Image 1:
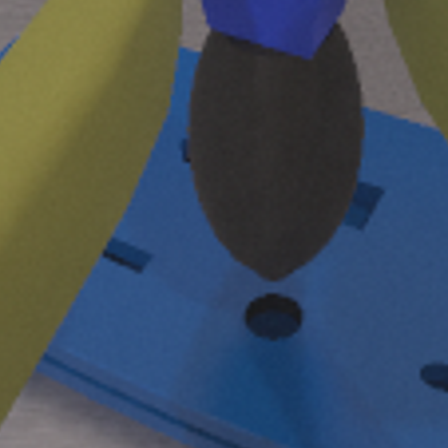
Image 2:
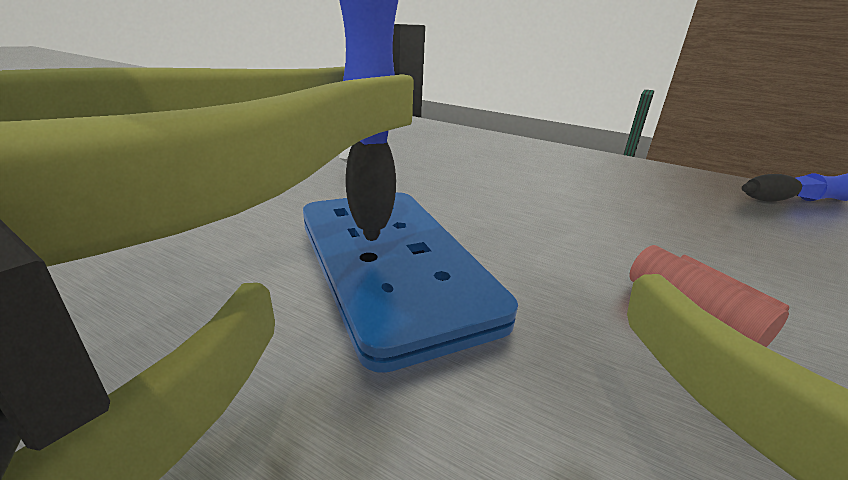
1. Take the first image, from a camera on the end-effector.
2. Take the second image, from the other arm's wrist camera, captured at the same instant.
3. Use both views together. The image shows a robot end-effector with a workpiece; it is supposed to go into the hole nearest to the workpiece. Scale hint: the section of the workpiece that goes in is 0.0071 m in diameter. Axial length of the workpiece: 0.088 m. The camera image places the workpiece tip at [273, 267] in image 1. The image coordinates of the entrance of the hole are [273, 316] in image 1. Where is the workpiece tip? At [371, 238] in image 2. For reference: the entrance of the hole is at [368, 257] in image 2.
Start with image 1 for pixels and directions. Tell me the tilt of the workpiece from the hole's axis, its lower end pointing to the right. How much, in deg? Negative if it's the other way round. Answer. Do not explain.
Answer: 1

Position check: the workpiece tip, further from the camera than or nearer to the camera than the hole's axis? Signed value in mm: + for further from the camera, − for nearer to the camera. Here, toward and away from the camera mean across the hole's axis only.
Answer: 2

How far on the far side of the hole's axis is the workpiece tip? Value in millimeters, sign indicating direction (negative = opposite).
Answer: 2
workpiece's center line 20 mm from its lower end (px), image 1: [275, 161]
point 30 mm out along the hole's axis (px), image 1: [279, 165]
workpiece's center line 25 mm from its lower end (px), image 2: [371, 181]
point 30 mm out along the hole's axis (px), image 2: [367, 190]
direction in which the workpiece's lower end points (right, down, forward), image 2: [-0.06, 0.88, 0.47]
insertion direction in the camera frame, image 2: [-0.06, 0.87, 0.48]
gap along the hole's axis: 8 mm
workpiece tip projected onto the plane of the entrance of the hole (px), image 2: [372, 255]
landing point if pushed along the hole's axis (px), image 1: [272, 303]

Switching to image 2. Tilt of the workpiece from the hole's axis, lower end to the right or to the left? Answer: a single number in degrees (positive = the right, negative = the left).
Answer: 0
